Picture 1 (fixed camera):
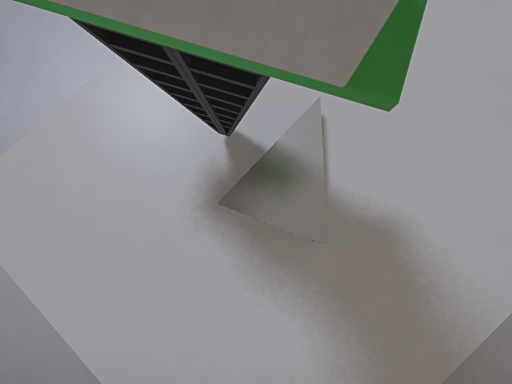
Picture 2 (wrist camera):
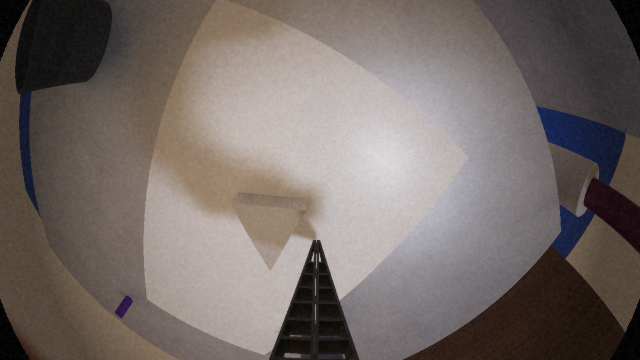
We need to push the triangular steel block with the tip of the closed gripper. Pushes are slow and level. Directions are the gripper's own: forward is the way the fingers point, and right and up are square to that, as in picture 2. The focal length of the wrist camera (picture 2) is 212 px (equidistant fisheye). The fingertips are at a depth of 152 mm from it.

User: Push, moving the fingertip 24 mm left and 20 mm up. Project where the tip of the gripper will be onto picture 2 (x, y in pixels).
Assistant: (282, 220)

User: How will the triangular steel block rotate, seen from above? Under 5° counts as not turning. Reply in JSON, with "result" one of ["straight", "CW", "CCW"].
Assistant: {"result": "CCW"}

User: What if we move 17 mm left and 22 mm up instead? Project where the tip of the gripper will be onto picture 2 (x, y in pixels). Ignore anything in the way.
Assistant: (292, 218)
